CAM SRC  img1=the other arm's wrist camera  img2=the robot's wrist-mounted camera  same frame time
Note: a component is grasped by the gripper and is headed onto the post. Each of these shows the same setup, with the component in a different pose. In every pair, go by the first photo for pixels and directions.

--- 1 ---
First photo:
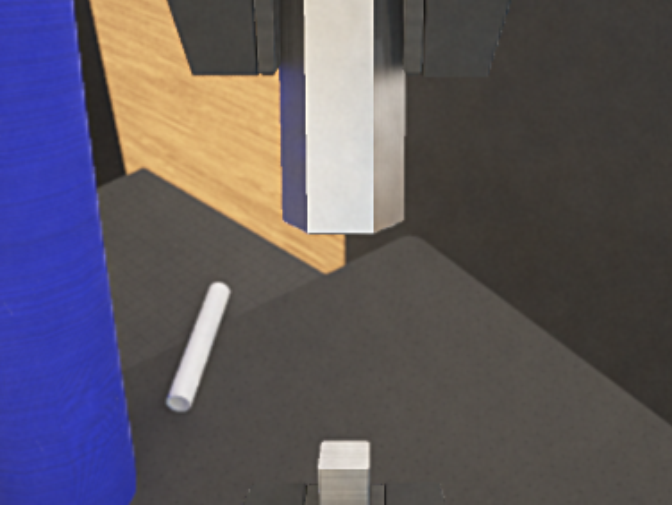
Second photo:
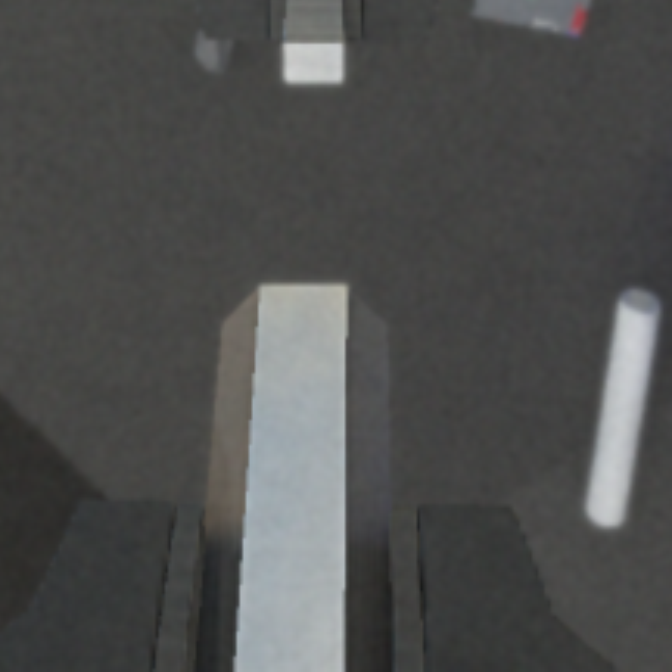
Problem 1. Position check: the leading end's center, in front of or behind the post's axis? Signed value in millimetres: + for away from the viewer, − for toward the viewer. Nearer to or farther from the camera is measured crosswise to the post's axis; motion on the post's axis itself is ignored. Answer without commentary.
0

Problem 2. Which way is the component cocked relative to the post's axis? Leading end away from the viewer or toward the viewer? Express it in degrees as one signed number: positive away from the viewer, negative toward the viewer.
0

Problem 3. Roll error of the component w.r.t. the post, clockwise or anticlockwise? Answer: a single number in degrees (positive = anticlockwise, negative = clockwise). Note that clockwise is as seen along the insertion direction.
0
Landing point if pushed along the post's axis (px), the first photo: [344, 455]
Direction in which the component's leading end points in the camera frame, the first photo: [0.00, 0.99, 0.16]

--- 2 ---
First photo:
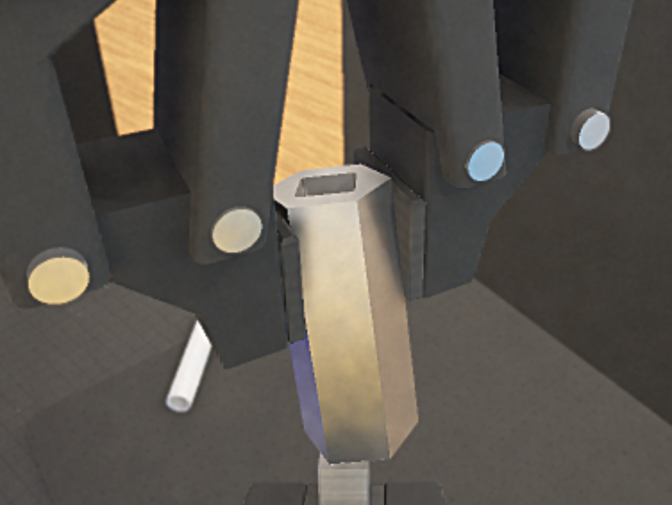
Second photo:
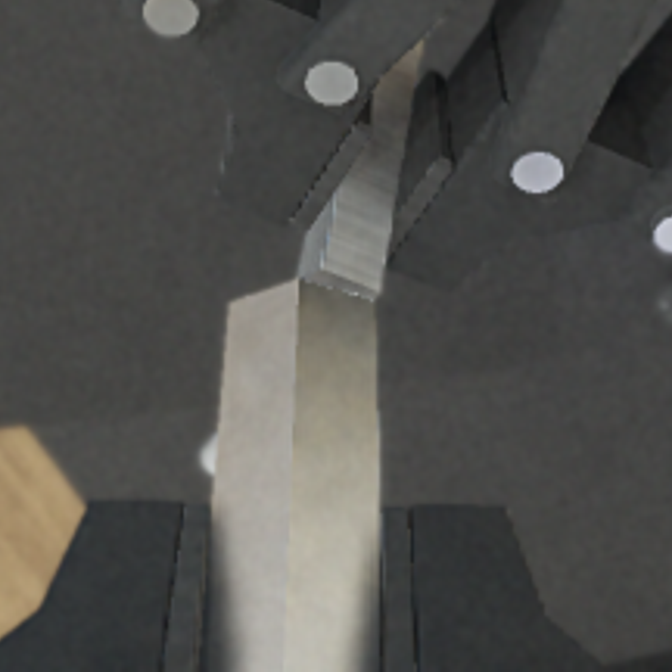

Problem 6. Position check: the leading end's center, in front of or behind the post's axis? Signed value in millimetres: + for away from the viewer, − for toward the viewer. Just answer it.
1

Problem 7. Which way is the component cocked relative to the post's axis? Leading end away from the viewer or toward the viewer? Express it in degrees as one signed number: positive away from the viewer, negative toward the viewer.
9

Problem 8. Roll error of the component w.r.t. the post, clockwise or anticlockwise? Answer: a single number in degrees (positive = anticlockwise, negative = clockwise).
-1
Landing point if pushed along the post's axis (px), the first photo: [361, 452]
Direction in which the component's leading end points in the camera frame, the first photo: [0.11, 0.94, 0.31]

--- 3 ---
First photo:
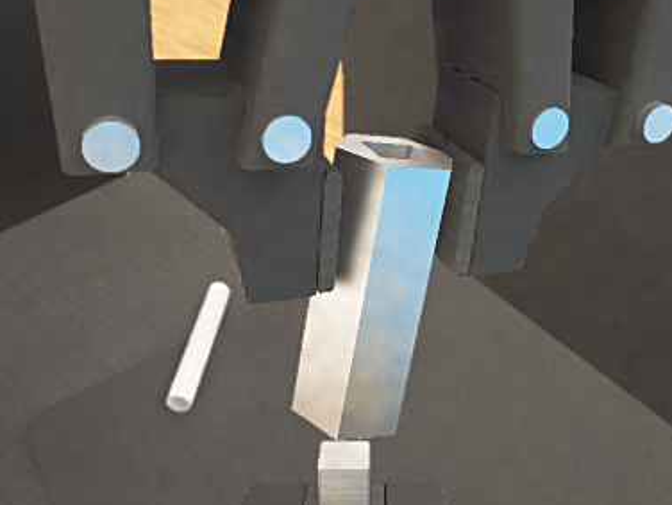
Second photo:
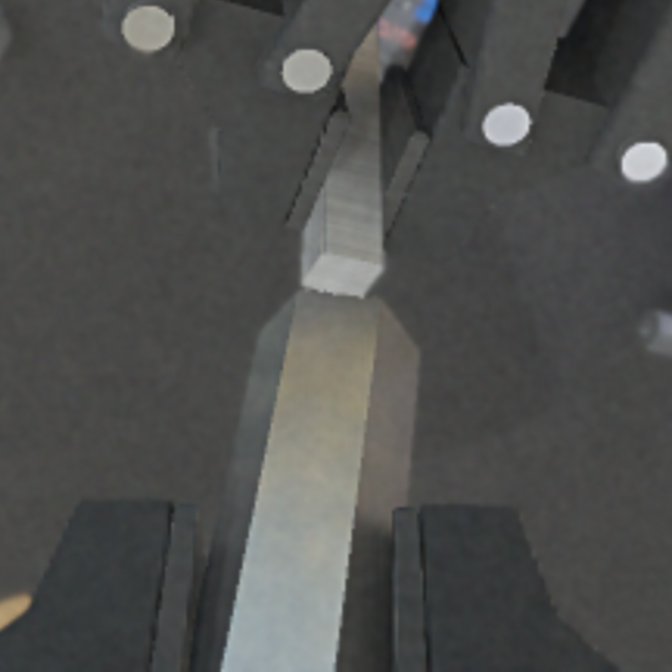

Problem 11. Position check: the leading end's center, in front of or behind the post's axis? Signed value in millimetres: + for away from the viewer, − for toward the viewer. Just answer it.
-1

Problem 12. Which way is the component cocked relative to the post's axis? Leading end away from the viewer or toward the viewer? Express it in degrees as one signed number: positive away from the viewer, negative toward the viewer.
7

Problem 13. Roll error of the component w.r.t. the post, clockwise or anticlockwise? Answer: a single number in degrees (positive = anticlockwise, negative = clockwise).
22
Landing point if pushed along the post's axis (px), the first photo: [348, 459]
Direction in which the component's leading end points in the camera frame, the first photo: [-0.17, 0.95, 0.26]

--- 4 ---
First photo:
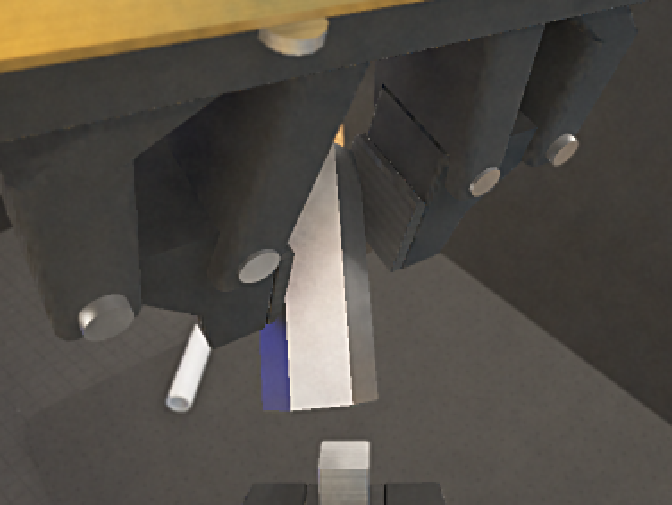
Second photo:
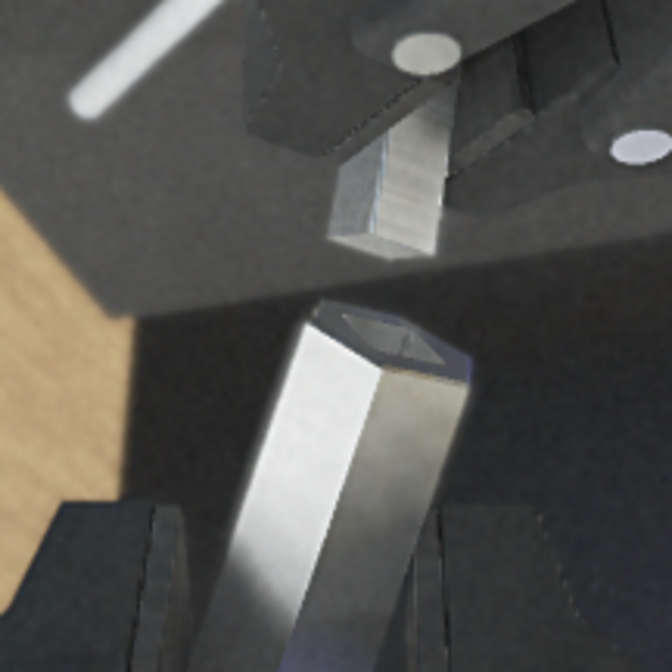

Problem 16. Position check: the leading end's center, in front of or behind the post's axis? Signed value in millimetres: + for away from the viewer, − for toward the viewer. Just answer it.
1

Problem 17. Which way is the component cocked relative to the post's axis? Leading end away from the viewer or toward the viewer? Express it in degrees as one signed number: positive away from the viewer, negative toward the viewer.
-25

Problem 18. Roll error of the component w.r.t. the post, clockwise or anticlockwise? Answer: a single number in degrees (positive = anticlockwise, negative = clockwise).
6
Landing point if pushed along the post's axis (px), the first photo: [321, 452]
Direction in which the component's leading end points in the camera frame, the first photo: [0.08, 0.96, -0.26]

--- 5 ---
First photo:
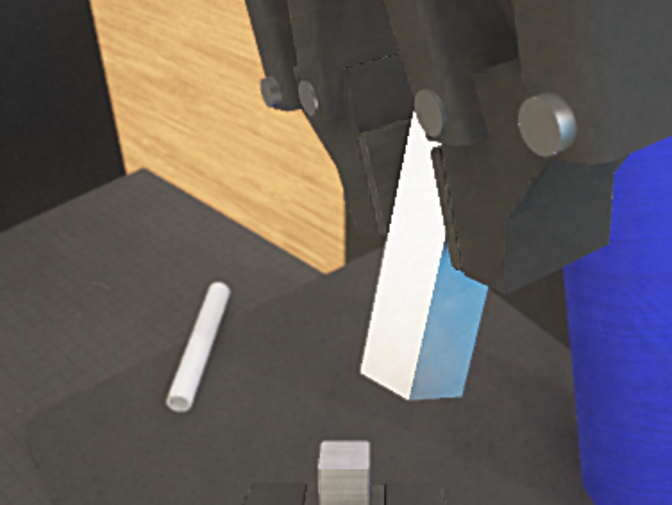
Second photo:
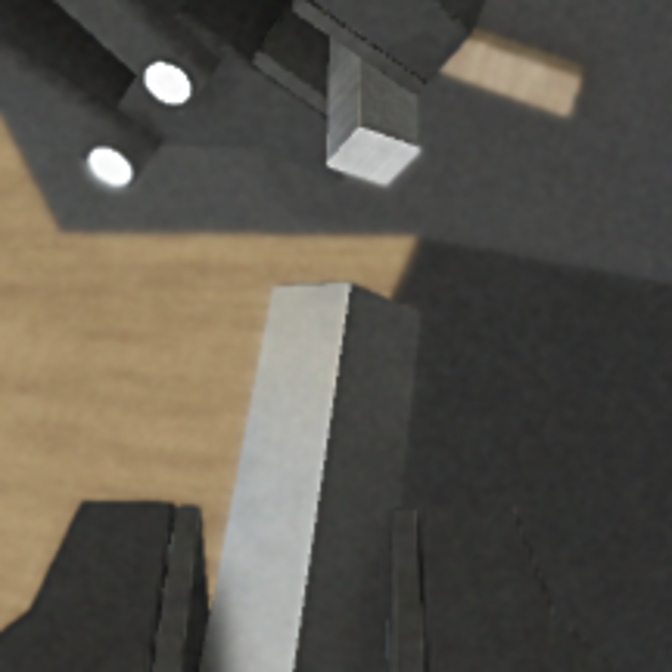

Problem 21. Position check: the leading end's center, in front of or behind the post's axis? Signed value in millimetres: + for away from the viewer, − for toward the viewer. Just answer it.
2

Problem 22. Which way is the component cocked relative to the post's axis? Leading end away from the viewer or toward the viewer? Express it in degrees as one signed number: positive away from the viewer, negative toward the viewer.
3
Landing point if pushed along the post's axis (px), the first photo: [411, 446]
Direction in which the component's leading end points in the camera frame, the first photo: [-0.19, 0.96, 0.21]
